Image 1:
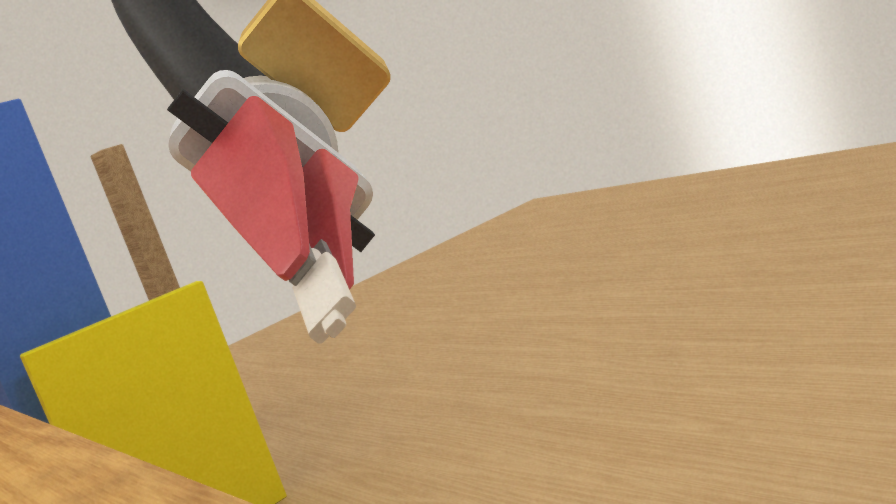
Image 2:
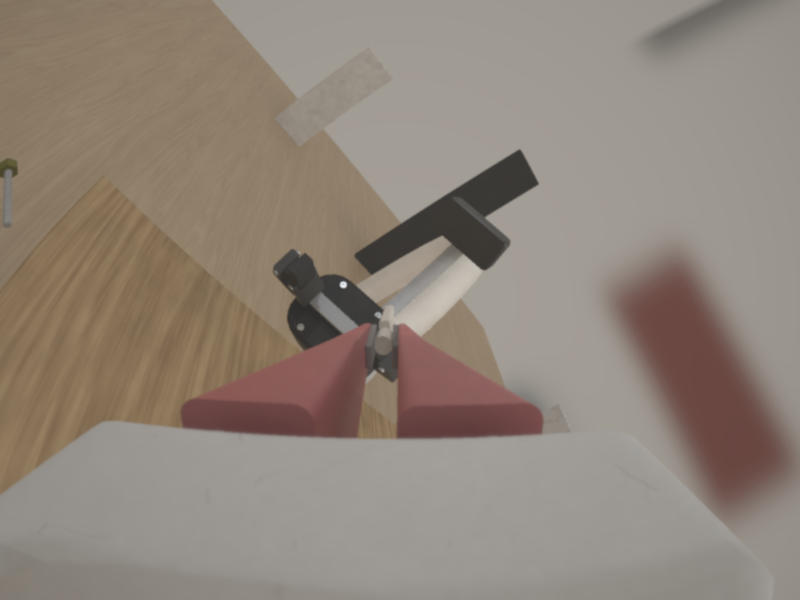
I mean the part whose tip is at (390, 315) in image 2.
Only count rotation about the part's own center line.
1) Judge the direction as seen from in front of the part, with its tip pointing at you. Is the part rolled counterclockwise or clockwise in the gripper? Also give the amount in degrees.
clockwise, 5 degrees

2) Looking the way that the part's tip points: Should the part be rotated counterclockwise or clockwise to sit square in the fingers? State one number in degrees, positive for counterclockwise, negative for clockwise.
-5

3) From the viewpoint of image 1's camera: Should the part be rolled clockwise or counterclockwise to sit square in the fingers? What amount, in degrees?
counterclockwise, 5 degrees

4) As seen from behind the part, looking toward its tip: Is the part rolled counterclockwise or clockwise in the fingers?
counterclockwise
